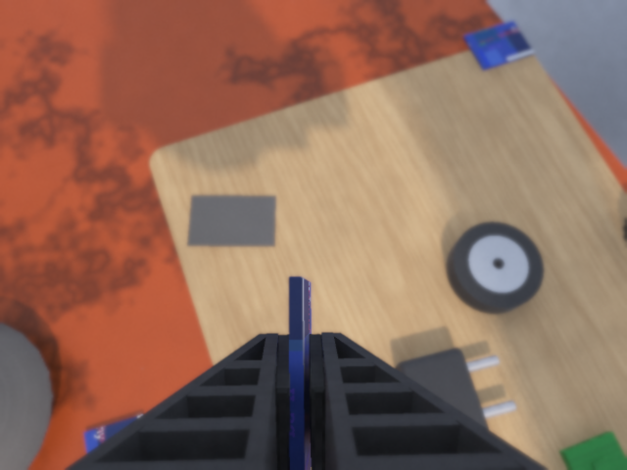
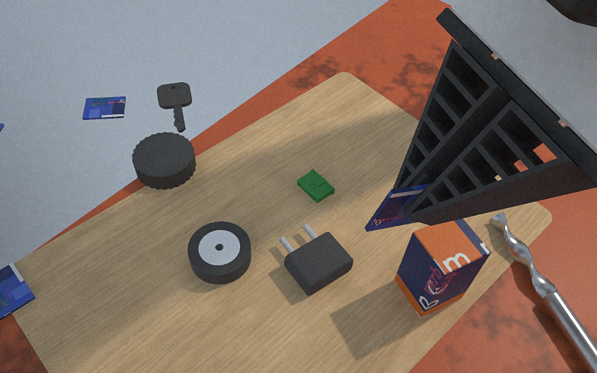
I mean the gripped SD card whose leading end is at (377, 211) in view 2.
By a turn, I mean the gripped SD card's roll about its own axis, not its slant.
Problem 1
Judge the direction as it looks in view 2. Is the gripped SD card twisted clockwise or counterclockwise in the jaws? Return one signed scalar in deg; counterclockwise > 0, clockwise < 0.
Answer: -4

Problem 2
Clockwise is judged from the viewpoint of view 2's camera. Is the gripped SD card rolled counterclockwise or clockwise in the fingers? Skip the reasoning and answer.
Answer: clockwise

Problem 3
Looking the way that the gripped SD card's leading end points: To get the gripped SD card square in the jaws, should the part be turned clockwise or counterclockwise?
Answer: clockwise
